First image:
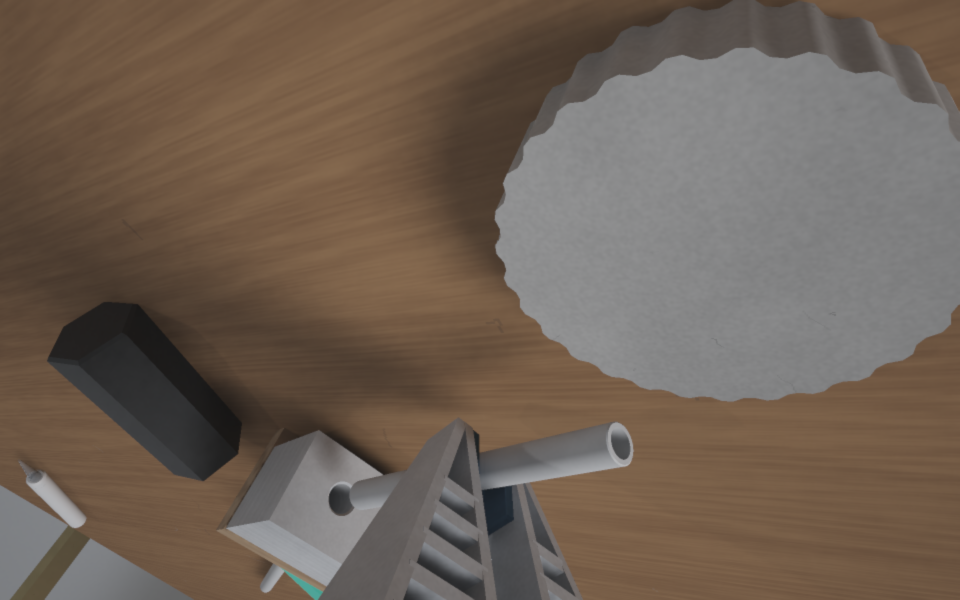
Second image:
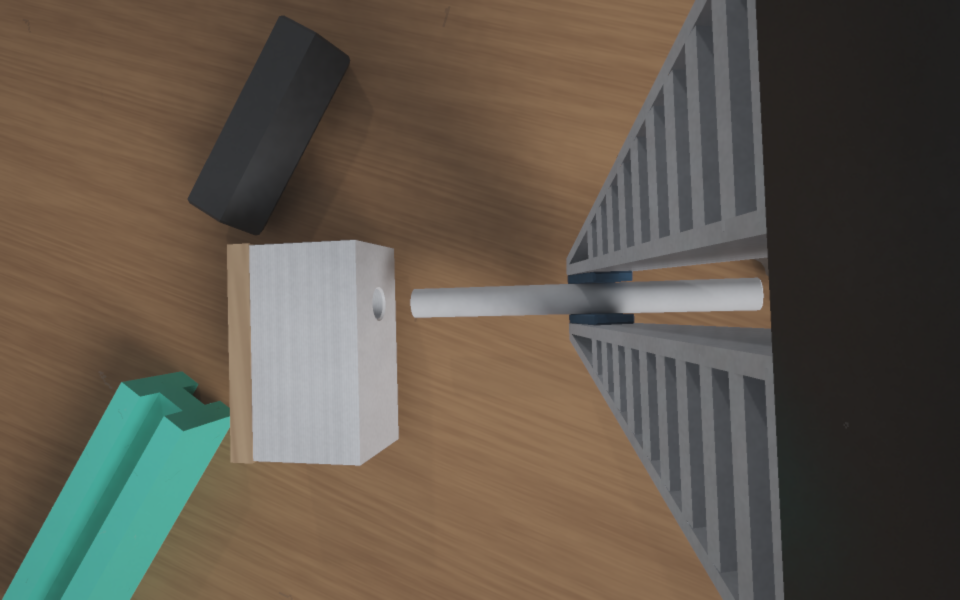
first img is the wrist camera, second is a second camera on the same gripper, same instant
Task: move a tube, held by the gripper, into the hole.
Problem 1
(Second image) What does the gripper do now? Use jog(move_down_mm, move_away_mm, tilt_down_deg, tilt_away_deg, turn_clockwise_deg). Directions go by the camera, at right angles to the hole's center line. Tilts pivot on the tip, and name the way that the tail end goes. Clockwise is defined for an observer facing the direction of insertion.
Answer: jog(-0.1, 0.1, 0, 0, 0)
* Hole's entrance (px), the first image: (342, 498)
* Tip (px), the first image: (361, 495)
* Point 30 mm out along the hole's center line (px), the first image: (409, 485)
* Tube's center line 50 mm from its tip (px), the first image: (497, 467)
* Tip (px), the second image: (415, 303)
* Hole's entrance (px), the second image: (379, 303)
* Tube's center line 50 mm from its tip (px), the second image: (622, 297)
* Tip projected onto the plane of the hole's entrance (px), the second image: (379, 304)
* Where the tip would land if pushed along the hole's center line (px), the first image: (342, 498)

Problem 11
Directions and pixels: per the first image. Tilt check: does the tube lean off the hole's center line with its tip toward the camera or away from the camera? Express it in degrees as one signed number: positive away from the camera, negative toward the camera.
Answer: 0
